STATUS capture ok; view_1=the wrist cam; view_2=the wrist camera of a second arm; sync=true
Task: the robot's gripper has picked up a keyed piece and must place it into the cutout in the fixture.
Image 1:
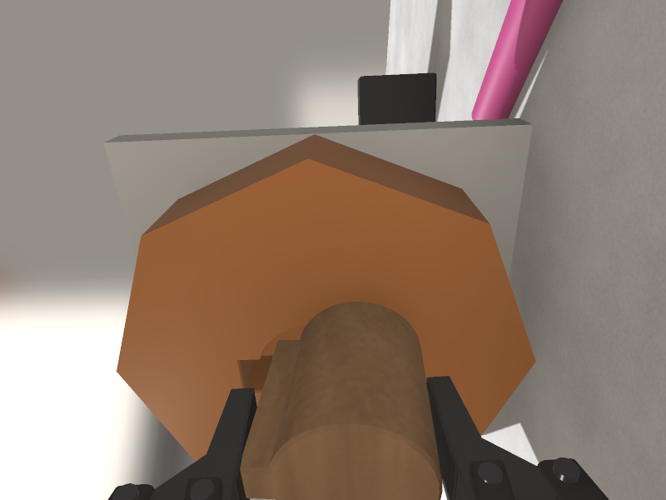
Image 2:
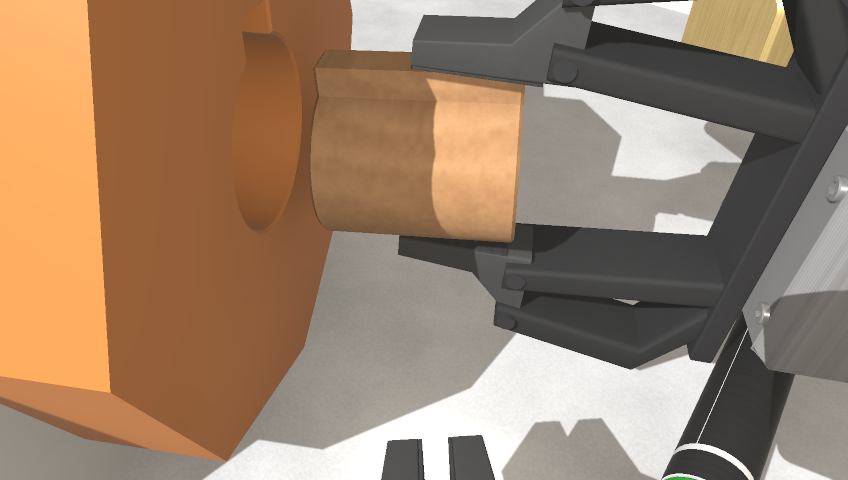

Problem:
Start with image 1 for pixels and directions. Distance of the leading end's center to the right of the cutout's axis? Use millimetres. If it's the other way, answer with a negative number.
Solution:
+12.8
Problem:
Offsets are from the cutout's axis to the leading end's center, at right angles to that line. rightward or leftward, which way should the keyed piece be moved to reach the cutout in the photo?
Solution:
leftward
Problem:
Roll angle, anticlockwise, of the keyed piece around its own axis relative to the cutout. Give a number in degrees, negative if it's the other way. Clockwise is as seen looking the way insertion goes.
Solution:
0
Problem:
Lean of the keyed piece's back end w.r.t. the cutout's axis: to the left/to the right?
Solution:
left
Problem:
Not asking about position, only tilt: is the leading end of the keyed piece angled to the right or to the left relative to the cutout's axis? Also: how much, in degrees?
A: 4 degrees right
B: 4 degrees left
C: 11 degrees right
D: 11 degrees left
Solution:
A
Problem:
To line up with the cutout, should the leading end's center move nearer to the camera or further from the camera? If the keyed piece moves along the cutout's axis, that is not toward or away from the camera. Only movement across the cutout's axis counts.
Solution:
further
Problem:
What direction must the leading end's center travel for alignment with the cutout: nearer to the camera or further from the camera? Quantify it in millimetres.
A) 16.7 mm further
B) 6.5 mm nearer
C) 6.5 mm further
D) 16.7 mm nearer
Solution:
A
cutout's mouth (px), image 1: [319, 375]
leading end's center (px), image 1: [359, 351]
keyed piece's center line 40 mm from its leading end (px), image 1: [354, 466]
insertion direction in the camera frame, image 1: [0.02, -0.44, 0.90]
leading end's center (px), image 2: [330, 154]
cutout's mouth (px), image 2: [271, 135]
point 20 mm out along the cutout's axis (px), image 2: [363, 145]
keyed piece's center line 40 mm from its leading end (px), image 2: [494, 162]
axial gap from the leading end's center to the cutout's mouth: 8.0 mm
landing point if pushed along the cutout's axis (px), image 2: [299, 150]
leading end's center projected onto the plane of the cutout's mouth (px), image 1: [358, 335]
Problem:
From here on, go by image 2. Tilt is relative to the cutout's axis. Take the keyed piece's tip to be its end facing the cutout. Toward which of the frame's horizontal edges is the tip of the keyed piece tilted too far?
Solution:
Toward the bottom edge
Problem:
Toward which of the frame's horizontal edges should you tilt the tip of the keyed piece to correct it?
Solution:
Toward the top edge
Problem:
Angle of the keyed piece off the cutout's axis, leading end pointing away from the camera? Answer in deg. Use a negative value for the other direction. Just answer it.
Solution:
+2
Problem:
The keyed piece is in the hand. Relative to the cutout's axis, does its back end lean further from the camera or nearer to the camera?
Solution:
nearer
